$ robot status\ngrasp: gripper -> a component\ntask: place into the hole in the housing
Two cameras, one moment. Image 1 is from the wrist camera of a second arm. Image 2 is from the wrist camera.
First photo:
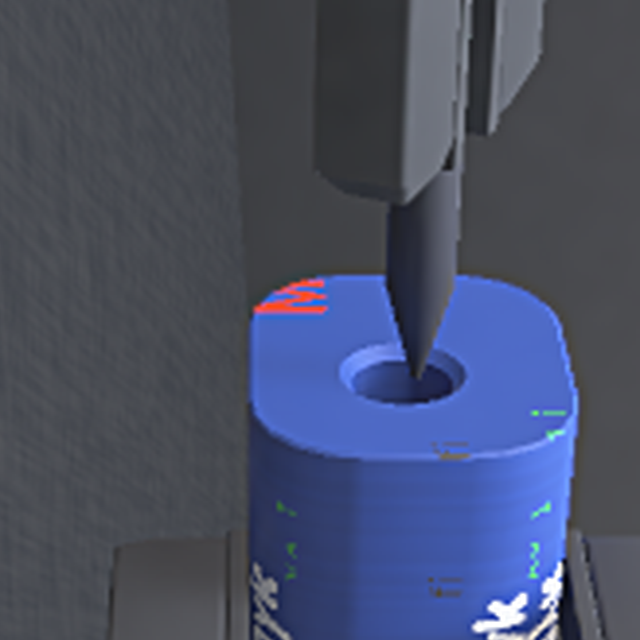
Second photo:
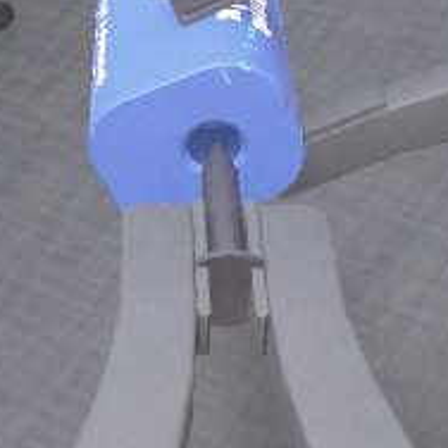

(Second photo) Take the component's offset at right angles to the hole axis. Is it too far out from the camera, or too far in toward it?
Too far in toward the camera, 0.9 mm.
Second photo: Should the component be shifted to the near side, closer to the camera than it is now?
No
